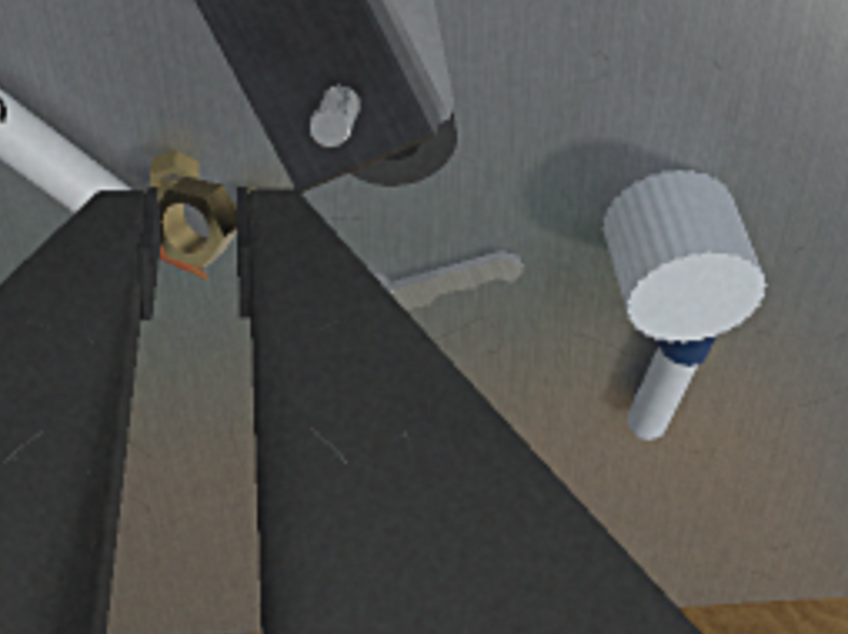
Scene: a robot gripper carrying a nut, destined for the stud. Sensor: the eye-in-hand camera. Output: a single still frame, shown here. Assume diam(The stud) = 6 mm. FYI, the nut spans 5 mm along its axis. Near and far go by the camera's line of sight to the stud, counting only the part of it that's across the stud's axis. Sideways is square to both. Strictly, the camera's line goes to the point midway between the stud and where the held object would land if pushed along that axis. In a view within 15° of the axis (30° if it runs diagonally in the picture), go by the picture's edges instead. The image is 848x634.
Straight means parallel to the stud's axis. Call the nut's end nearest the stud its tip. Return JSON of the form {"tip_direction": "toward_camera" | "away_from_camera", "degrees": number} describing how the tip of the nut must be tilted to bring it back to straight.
{"tip_direction": "away_from_camera", "degrees": 9}
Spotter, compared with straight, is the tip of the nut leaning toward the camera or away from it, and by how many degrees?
Toward the camera, 9°
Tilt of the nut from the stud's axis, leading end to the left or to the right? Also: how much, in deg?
Right, 14°
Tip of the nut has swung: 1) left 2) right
2
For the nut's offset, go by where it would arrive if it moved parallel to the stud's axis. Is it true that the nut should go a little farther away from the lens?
No
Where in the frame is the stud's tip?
(329, 128)
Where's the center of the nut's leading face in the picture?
(205, 213)
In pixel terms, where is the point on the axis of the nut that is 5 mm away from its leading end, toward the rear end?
(186, 228)
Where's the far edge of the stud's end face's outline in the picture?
(320, 144)
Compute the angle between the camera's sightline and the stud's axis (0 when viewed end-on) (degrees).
20°
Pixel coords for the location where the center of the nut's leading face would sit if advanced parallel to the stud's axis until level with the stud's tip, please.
(248, 143)
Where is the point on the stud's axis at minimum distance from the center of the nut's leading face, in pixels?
(297, 197)
